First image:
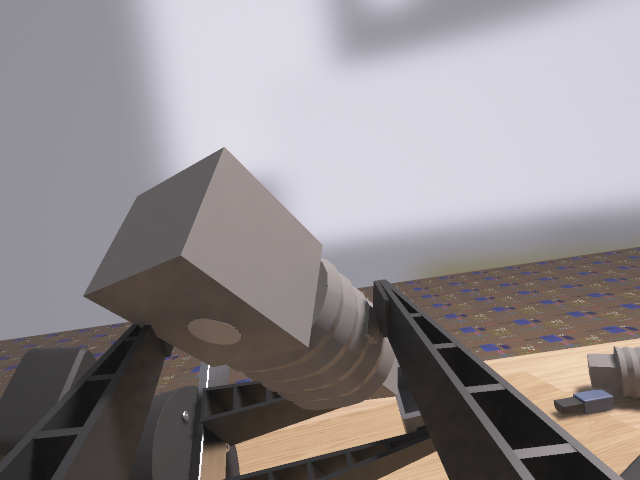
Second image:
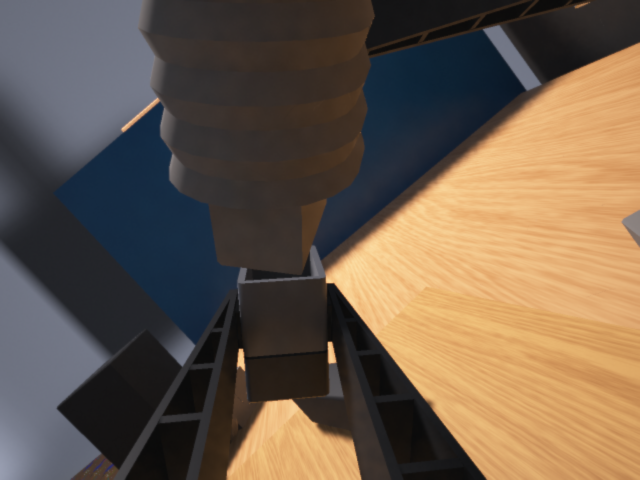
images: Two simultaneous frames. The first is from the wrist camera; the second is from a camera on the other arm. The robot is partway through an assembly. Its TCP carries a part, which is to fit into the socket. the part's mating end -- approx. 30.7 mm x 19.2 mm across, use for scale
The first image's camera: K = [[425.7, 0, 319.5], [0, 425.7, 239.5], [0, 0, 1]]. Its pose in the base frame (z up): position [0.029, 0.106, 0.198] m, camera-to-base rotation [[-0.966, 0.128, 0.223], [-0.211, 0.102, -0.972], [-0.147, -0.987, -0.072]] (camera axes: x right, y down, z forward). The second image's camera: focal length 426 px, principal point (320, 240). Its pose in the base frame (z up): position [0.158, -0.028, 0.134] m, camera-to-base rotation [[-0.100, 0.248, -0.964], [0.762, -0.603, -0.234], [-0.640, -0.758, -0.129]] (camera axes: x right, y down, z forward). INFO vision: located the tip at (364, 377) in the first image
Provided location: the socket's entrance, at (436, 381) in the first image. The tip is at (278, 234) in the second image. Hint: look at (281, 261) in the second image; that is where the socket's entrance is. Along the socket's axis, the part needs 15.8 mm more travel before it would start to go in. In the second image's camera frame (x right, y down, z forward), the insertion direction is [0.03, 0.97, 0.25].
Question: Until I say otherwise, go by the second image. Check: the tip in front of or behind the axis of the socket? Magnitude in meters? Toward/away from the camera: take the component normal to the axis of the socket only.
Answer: In front, 0.0283 m

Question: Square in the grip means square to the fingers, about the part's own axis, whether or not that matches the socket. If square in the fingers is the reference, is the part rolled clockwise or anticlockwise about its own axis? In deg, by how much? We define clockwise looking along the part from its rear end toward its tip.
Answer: Clockwise, 16°

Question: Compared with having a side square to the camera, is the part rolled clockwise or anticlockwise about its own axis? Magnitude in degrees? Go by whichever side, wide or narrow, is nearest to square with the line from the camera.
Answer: Clockwise, 17°

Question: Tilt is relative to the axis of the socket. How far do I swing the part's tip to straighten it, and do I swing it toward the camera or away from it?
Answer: 21°, toward the camera

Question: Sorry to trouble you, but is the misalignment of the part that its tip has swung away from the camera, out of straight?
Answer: Yes

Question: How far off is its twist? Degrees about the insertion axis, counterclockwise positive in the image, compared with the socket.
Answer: -17
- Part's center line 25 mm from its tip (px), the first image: (331, 352)
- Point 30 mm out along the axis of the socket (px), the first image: (430, 341)
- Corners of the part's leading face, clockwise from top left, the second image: (259, 201), (324, 208), (301, 275), (221, 265)
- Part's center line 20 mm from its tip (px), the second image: (274, 159)
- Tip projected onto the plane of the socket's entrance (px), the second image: (281, 293)
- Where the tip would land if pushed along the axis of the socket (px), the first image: (371, 396)

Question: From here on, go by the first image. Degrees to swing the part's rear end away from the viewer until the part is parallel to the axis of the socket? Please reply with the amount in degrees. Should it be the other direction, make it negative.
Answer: 1
